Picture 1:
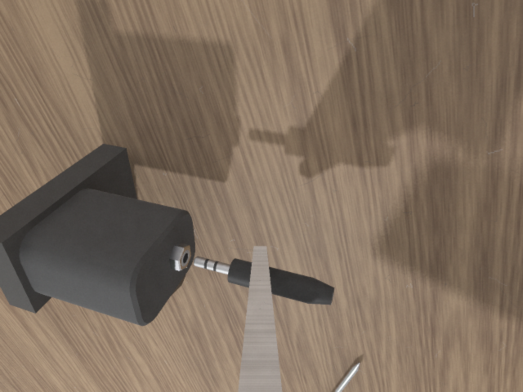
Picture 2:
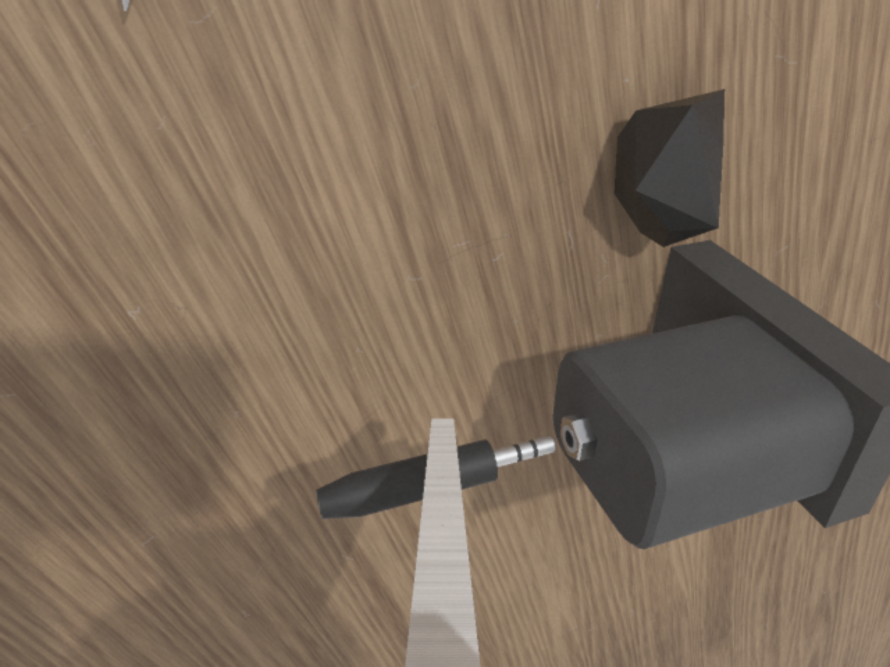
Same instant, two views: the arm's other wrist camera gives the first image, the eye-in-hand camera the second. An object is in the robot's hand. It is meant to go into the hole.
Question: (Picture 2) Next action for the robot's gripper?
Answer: It's lined up and straight, so slide it straight in.
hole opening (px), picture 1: (185, 258)
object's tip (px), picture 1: (195, 260)
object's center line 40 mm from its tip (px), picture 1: (307, 289)
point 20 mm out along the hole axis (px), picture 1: (238, 272)
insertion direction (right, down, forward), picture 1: [-0.94, -0.19, 0.27]
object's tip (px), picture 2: (553, 443)
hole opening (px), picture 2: (569, 439)
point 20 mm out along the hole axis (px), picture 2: (479, 462)
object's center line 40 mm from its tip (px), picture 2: (362, 493)
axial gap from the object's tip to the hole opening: 4 mm
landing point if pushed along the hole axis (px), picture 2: (569, 439)
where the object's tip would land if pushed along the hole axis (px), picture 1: (185, 258)

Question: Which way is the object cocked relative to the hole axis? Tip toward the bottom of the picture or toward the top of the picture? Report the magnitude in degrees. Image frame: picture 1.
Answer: 0°
